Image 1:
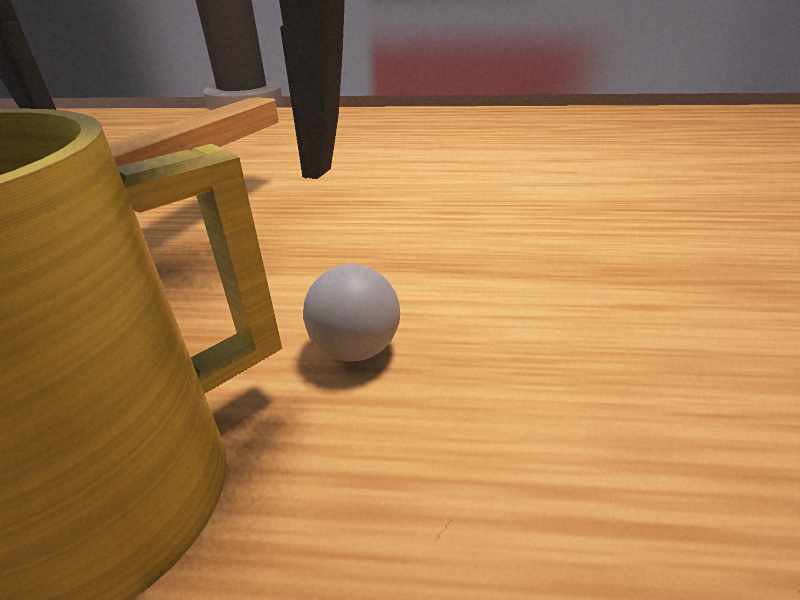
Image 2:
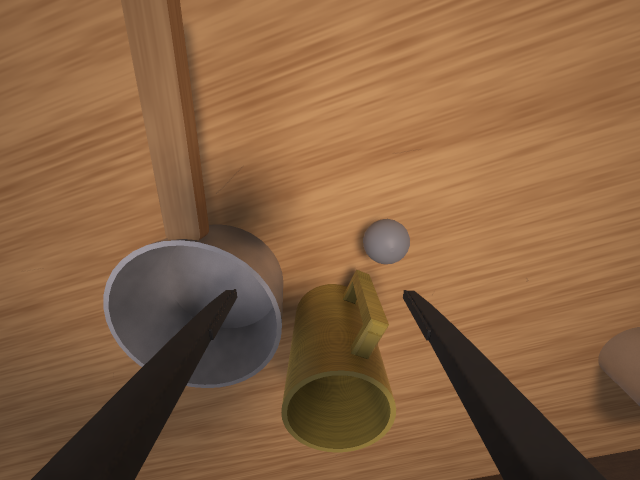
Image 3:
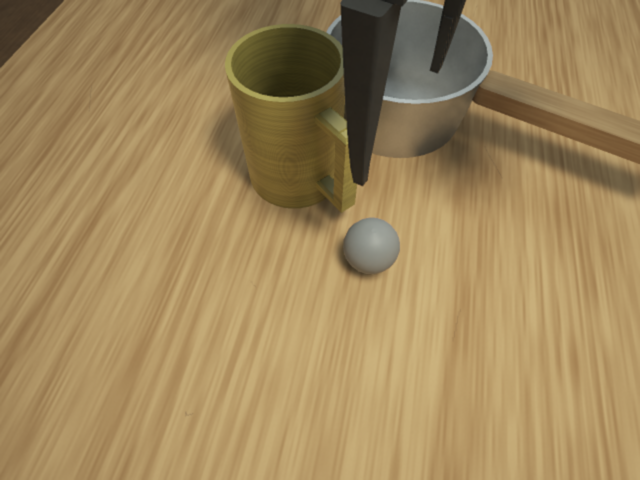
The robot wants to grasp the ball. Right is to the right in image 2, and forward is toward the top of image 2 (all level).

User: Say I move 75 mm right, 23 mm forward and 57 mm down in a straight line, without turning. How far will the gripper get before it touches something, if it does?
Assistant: All the way
